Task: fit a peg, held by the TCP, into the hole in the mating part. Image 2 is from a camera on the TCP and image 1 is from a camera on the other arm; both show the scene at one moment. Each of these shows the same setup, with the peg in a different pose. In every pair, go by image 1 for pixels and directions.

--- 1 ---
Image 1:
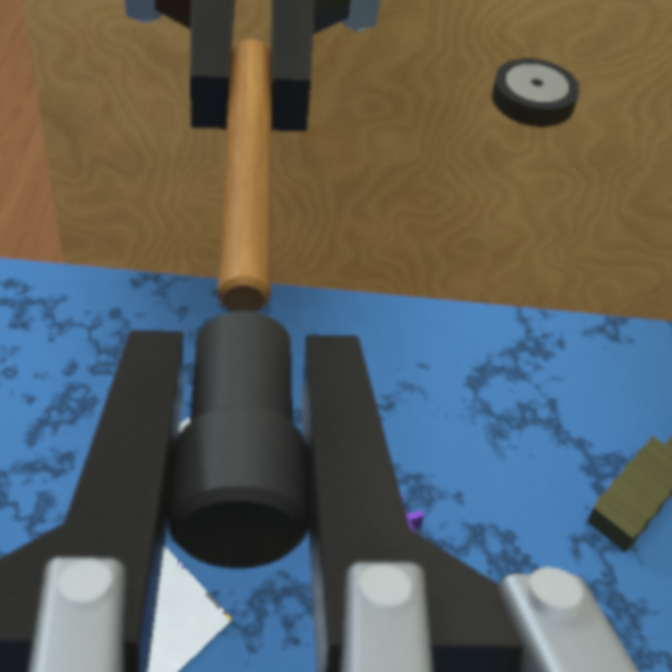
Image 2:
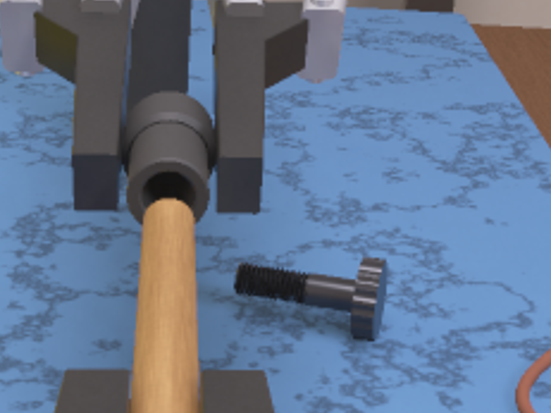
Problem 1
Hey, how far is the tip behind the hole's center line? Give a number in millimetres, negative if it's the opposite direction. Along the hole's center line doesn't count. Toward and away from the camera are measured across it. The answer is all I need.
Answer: 0
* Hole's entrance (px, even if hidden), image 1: (243, 342)
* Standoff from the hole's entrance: 8 mm

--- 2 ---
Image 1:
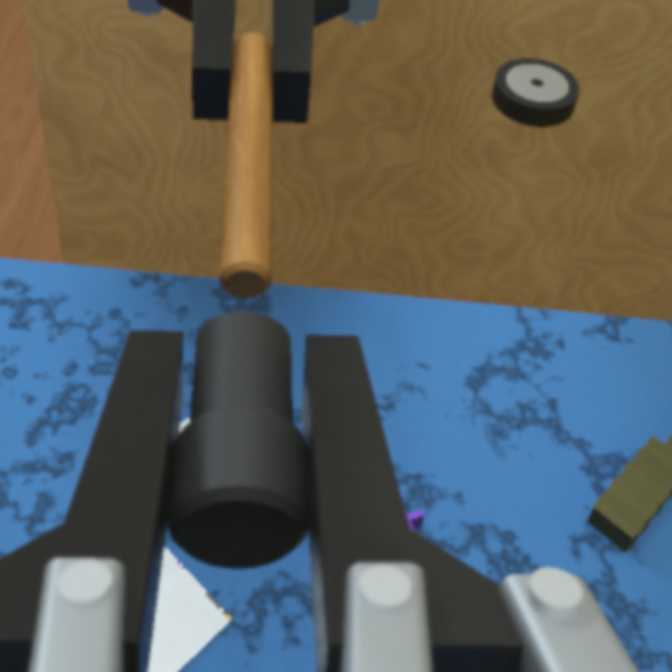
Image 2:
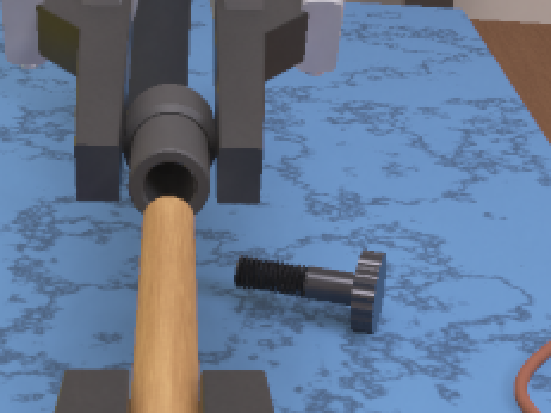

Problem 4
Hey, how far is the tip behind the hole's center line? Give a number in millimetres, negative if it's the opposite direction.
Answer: 0
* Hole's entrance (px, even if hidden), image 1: (243, 342)
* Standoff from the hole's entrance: 11 mm

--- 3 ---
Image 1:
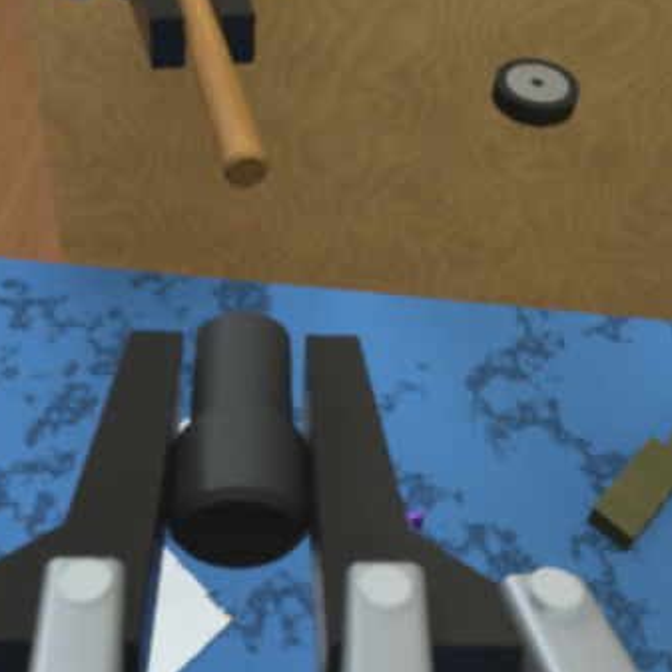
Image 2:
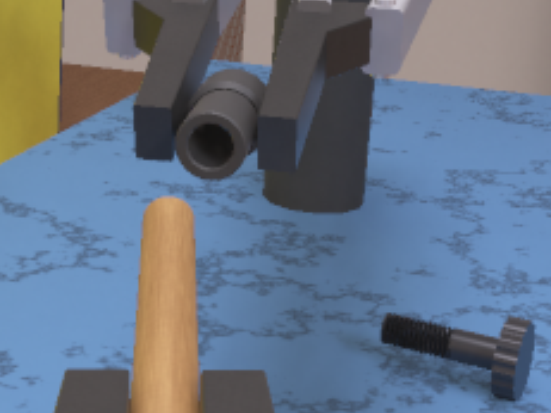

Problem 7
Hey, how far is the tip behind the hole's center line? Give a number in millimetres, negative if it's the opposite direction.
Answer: 0
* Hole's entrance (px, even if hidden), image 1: (243, 342)
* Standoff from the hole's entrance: 37 mm

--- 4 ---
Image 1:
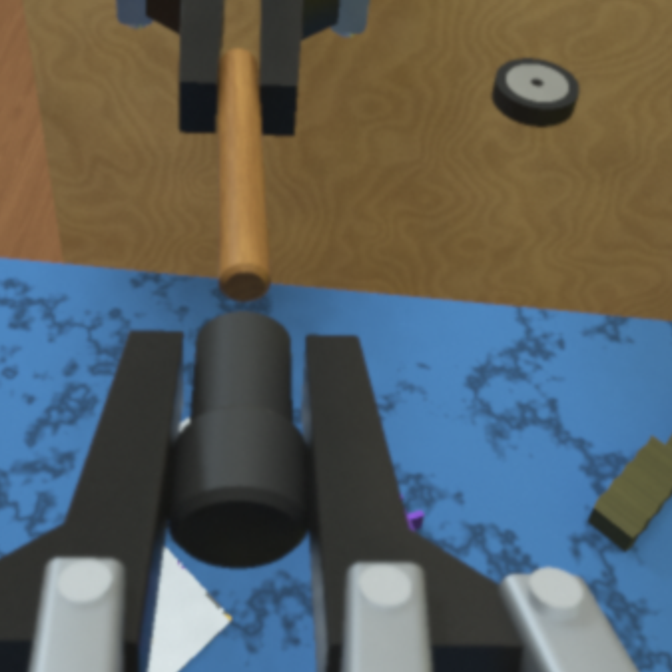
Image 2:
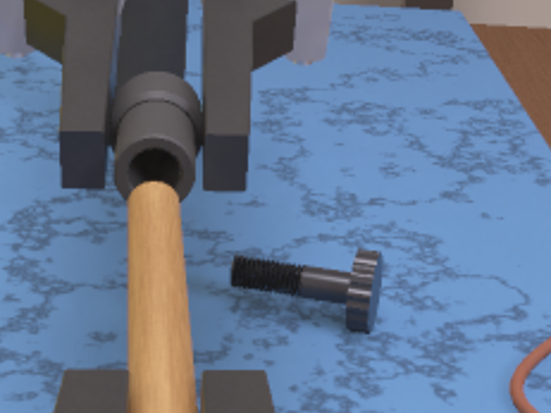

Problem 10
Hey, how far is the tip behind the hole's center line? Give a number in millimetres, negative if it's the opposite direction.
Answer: 0
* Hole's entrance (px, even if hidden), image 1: (243, 342)
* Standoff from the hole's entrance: 11 mm
